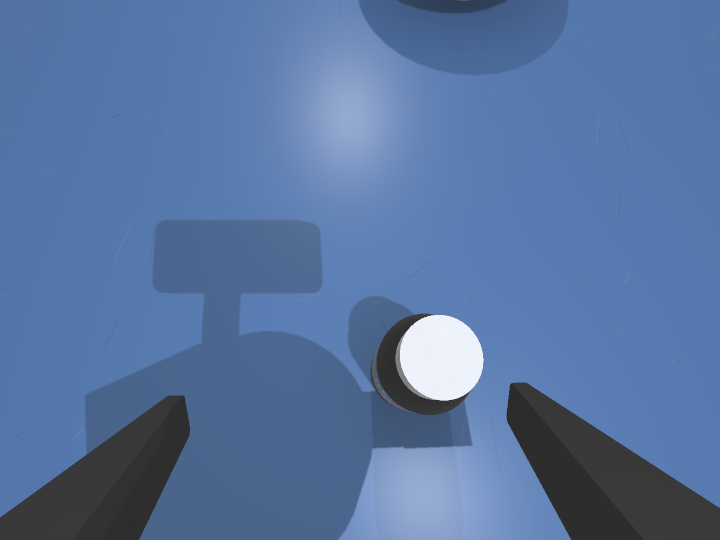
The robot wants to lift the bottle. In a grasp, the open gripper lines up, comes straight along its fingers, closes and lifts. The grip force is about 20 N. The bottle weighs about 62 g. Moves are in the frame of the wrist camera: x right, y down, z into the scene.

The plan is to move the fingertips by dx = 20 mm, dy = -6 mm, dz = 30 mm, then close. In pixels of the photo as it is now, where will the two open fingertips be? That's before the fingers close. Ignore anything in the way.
[272, 370] and [529, 361]

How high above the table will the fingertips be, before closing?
58 mm

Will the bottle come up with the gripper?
Yes.
